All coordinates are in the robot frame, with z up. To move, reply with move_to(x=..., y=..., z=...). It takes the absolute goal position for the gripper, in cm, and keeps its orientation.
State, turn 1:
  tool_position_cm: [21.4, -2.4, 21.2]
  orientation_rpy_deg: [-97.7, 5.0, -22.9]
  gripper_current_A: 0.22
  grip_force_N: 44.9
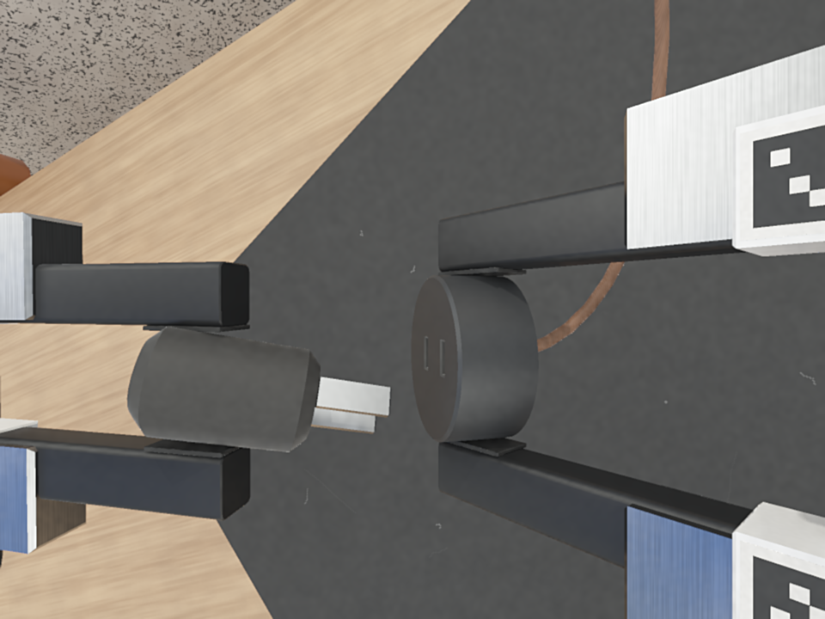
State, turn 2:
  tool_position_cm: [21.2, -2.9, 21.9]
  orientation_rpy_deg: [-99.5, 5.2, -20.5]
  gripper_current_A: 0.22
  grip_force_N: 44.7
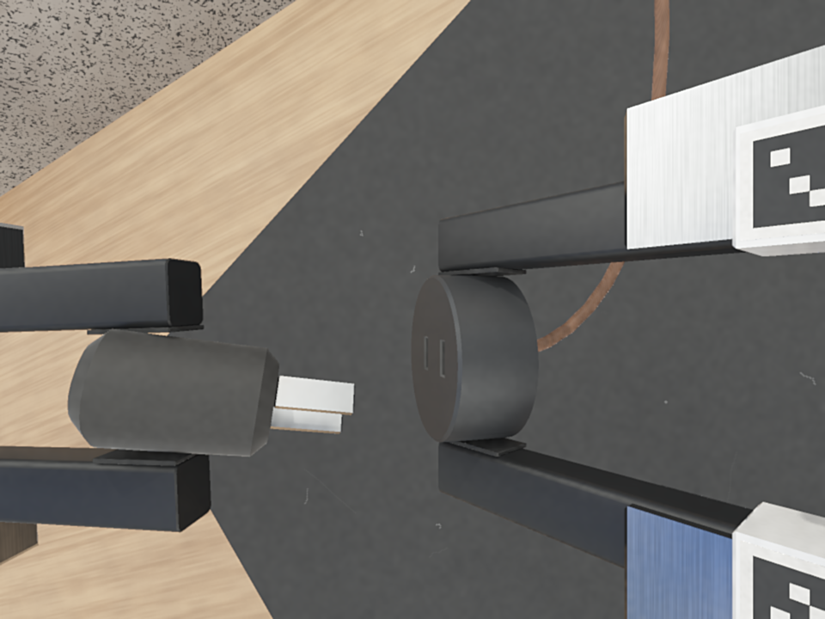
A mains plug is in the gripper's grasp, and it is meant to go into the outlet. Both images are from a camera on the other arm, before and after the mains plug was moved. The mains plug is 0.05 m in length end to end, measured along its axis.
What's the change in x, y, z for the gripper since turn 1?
[-0.2, -0.5, 0.7]
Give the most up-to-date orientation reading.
[-99.5, 5.2, -20.5]
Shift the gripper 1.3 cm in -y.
move_to(x=21.2, y=-4.2, z=21.9)
